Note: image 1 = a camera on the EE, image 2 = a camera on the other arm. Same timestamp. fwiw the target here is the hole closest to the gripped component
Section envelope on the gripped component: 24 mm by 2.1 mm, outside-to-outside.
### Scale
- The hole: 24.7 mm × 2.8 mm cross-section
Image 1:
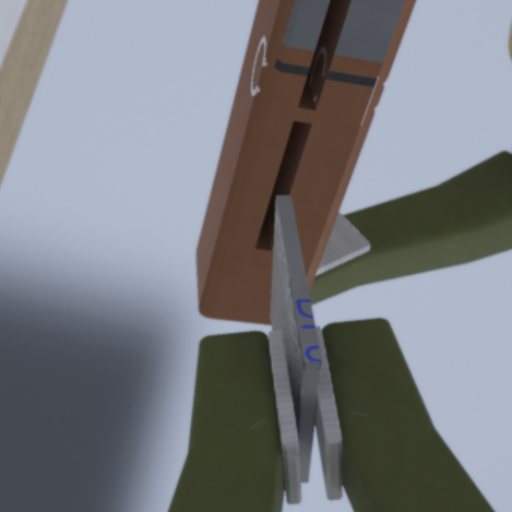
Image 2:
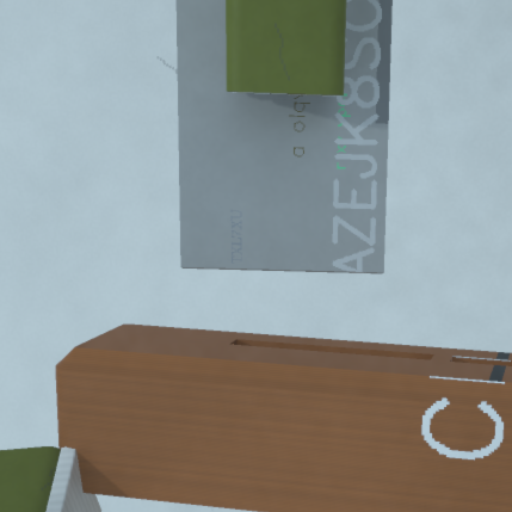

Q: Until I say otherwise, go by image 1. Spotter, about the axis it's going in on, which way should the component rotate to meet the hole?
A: Clockwise
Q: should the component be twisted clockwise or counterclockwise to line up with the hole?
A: clockwise
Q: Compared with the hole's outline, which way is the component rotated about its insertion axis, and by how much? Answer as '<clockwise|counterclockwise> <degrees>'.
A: counterclockwise 11.9
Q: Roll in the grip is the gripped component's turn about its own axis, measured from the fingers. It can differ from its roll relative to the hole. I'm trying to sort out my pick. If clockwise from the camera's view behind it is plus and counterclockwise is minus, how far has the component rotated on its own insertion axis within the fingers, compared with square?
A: 5.3°
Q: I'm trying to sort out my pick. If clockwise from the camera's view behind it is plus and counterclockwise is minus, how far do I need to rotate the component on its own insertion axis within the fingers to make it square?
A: -5.3°
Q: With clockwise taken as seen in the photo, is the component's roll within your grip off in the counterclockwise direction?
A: No
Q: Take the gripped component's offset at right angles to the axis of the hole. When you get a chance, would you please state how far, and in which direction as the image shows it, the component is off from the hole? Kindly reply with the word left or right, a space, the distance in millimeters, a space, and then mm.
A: left 2 mm
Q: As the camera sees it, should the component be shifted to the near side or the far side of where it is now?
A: the near side
